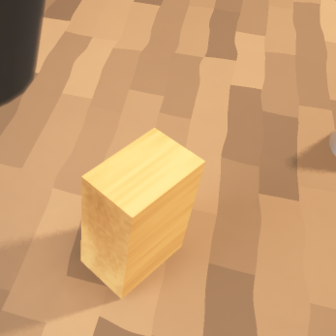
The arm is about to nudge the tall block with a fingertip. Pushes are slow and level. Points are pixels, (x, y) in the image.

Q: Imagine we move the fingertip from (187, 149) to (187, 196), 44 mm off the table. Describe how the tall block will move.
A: It slides, and turns clockwise by about 20° (seen from above).
